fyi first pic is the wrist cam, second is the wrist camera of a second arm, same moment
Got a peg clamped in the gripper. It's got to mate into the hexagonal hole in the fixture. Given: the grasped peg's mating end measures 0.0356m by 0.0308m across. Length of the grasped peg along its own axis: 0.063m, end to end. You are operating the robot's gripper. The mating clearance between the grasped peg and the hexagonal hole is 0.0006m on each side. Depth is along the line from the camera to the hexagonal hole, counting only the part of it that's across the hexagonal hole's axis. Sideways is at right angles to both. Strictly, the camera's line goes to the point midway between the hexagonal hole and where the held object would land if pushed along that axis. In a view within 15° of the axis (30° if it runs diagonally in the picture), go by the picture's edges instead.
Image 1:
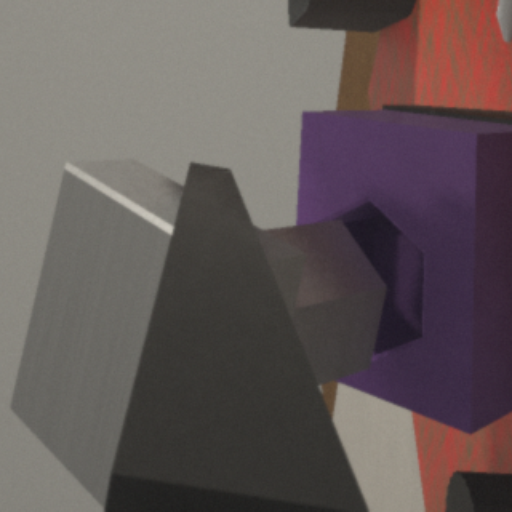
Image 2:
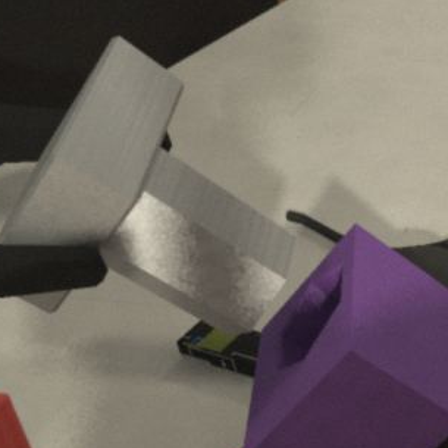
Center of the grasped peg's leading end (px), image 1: (324, 296)
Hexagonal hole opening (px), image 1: (364, 279)
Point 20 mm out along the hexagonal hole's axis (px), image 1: (313, 292)
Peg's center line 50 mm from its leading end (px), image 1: (162, 333)
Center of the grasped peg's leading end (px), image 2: (262, 287)
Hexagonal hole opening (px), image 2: (308, 318)
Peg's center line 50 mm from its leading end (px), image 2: (95, 185)
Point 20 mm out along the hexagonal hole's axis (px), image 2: (249, 281)
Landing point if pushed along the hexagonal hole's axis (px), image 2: (308, 316)
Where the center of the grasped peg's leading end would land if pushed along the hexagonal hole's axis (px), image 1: (364, 285)

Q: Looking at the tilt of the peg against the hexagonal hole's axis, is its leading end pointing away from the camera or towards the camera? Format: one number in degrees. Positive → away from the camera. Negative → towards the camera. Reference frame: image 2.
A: 1

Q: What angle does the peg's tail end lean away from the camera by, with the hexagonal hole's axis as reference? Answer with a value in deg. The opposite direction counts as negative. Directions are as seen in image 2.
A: -1

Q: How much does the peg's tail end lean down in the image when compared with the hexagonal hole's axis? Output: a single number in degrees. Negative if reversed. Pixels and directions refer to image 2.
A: 1

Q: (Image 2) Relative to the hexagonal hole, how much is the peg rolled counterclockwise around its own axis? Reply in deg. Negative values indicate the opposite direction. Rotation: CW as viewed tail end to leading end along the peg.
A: -11

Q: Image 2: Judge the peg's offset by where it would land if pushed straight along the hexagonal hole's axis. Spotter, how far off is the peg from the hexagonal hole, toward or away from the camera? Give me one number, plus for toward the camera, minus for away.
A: -1.2 mm

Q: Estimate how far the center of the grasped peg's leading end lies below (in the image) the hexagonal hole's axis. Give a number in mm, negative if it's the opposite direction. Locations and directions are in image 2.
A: -0.6
